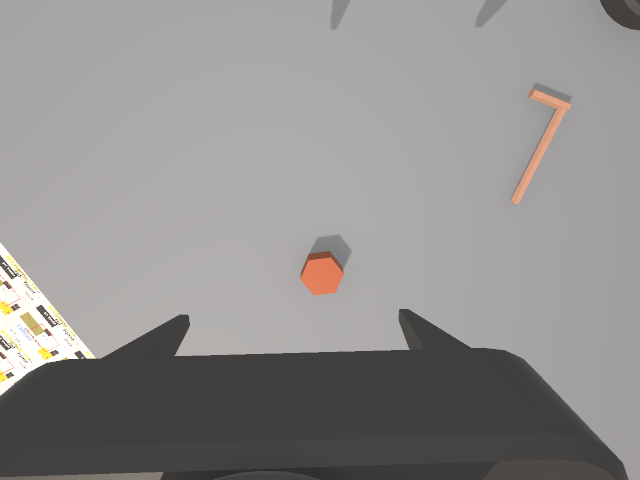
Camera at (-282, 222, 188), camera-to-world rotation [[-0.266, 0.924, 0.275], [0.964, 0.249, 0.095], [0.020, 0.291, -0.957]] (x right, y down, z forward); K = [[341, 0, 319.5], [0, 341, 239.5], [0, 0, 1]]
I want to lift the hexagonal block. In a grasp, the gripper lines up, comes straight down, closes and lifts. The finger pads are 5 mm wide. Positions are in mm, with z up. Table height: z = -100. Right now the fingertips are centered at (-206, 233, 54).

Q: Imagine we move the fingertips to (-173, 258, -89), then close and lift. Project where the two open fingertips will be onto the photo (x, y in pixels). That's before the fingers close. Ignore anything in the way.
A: (268, 274) and (373, 272)

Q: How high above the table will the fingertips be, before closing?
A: 11 mm

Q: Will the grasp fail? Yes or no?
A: No

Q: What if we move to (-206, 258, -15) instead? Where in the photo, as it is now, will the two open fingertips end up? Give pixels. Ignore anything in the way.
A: (266, 273) and (409, 269)

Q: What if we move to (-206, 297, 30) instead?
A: (326, 323) and (501, 319)
